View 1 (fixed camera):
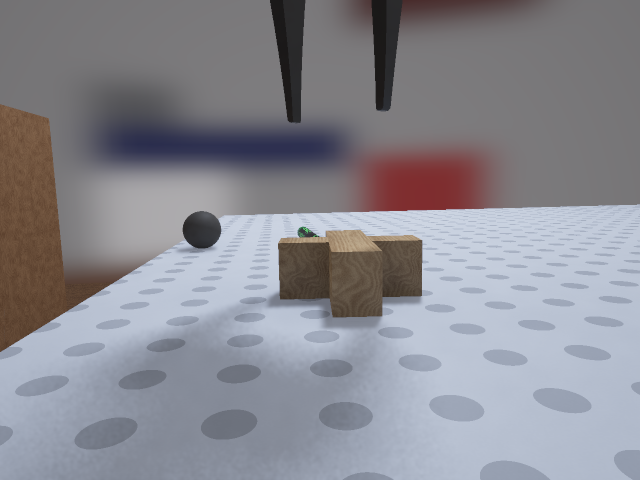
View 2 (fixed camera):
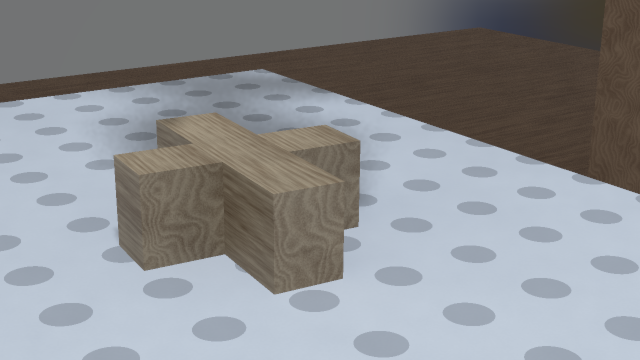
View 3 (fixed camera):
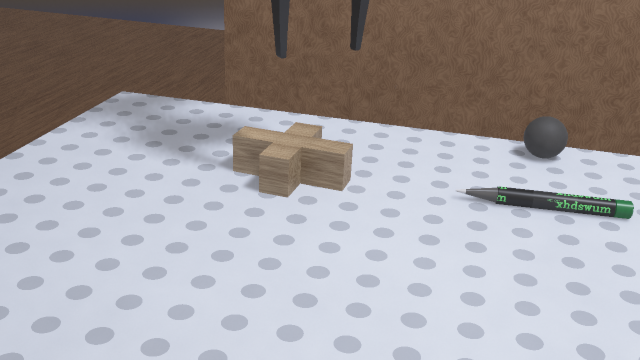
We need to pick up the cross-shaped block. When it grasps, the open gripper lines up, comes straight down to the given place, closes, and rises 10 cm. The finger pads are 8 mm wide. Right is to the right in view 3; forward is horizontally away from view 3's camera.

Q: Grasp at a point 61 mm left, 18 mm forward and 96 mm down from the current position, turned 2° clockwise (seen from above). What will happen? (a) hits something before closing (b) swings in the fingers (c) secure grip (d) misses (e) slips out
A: e
